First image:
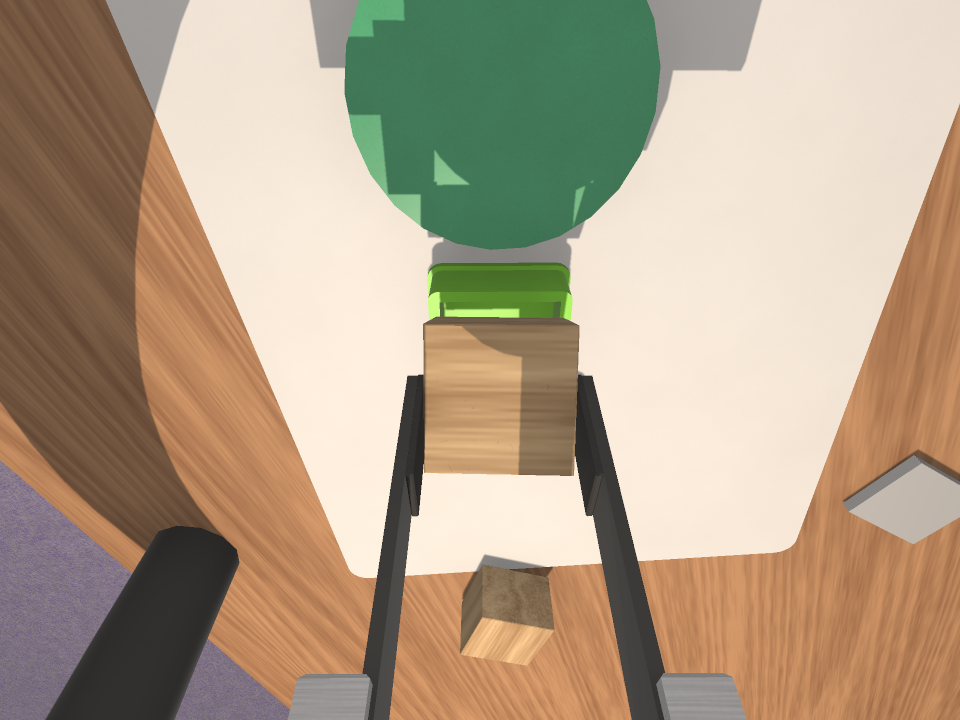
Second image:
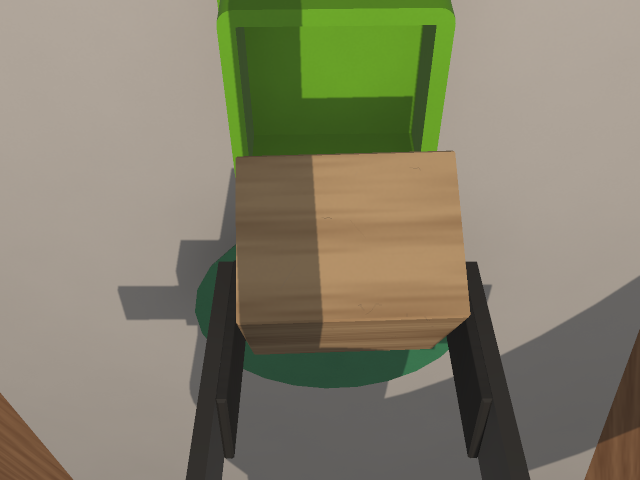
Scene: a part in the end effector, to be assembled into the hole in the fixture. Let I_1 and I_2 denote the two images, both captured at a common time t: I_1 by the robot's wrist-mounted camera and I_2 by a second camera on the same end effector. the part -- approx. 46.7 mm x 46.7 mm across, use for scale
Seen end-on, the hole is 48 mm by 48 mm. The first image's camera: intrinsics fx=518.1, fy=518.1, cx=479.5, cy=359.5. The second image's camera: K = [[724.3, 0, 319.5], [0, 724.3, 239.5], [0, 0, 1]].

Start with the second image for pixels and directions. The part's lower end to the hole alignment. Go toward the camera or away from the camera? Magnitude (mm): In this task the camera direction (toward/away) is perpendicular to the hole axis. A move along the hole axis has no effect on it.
Toward, 5 mm
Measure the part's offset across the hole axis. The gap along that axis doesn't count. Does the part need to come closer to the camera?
Yes.
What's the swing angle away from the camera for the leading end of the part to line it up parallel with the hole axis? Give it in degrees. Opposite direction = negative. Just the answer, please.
+26
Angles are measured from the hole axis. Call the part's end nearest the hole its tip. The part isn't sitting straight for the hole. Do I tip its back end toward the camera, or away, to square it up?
Toward
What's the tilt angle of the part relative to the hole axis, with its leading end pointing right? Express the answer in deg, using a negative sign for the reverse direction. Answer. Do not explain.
0
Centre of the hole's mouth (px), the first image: (499, 352)
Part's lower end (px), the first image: (499, 379)
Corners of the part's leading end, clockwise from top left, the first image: (436, 316), (564, 317), (559, 441), (436, 439)
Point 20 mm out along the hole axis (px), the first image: (500, 381)
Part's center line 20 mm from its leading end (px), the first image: (499, 390)
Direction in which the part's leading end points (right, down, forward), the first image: [0.03, -0.14, 0.99]
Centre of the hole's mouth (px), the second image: (335, 107)
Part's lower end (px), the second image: (341, 190)
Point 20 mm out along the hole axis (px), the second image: (337, 158)
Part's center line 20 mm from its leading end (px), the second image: (344, 270)
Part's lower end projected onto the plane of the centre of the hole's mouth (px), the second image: (338, 123)
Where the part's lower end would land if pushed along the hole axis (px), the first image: (497, 342)
